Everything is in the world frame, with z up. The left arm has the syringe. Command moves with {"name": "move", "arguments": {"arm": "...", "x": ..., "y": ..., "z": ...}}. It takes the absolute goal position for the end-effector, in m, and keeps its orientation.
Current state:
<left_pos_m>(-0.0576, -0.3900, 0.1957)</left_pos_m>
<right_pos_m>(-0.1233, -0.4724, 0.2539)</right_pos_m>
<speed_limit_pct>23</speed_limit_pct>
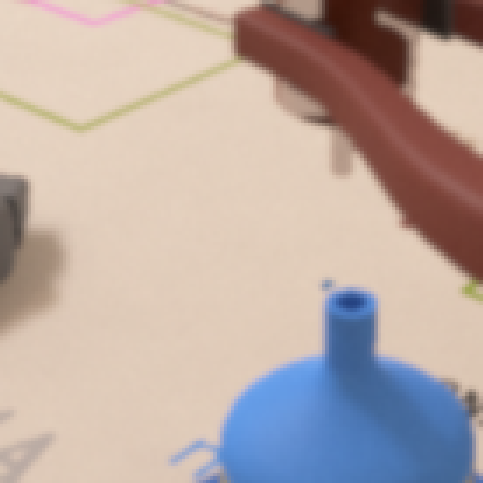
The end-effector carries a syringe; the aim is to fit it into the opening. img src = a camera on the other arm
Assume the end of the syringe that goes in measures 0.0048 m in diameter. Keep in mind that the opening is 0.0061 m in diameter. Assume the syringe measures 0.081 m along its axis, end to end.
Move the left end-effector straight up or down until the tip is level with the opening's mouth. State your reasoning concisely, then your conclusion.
Now at (-0.0576, -0.3900, 0.1957)
Move by (0.0000, 0.0000, -0.0284)
x: -0.0576 + 0.0000 = -0.0576
y: -0.3900 + 0.0000 = -0.3900
z: 0.1957 - 0.0284 = 0.1673
=> {"name": "move", "arguments": {"arm": "left", "x": -0.0576, "y": -0.3900, "z": 0.1673}}
